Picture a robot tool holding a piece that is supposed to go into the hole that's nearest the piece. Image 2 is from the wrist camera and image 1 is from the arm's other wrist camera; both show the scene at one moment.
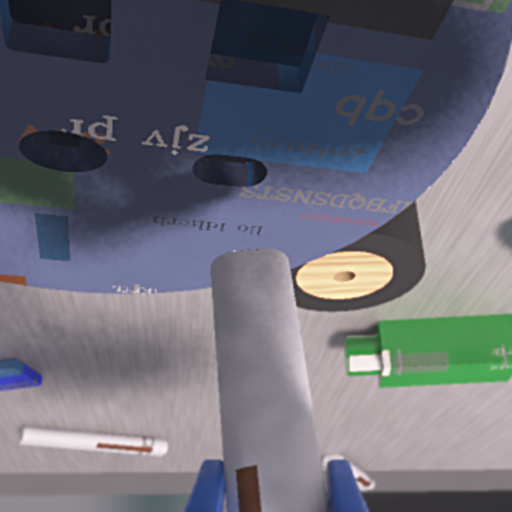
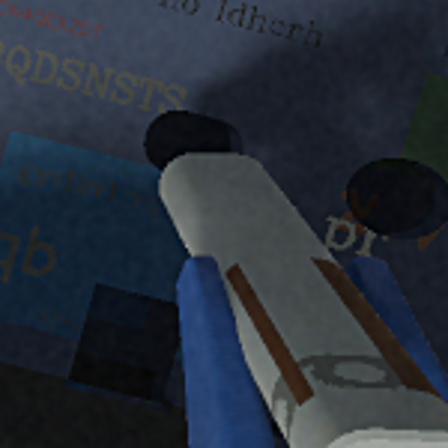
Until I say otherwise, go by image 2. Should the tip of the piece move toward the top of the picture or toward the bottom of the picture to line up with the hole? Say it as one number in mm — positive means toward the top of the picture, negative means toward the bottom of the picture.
3.4
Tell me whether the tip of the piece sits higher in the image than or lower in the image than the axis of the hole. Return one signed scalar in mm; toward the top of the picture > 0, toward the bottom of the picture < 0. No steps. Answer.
-3.4
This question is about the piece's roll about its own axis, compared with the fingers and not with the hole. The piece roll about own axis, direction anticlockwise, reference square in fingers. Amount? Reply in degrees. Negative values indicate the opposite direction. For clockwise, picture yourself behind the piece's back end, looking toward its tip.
1
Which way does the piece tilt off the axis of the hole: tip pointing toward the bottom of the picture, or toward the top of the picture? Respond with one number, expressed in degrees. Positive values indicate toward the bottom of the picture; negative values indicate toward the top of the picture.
-12
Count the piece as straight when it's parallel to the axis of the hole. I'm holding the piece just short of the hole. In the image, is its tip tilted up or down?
Up
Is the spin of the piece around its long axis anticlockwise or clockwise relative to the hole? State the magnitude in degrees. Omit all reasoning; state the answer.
13 deg anticlockwise
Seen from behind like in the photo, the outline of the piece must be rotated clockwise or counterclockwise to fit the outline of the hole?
clockwise
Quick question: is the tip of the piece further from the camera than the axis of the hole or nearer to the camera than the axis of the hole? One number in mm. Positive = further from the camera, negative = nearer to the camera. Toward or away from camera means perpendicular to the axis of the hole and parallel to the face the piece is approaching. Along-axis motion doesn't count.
-1.9
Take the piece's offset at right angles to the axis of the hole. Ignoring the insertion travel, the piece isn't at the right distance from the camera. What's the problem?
It's too close to the camera.
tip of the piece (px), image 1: (249, 264)
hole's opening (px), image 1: (230, 171)
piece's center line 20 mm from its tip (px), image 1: (262, 378)
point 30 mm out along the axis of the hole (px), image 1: (231, 337)
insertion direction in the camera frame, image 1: [-0.04, -0.89, 0.46]
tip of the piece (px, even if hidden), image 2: (212, 184)
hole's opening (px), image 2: (193, 146)
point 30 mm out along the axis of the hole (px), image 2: (270, 170)
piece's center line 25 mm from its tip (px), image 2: (262, 261)
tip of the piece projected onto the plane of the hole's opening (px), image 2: (168, 167)
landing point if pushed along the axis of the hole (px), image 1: (247, 160)
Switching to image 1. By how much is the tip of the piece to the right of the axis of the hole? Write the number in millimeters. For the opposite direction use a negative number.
2.8
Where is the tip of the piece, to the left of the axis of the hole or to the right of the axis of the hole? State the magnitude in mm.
2.8 mm right
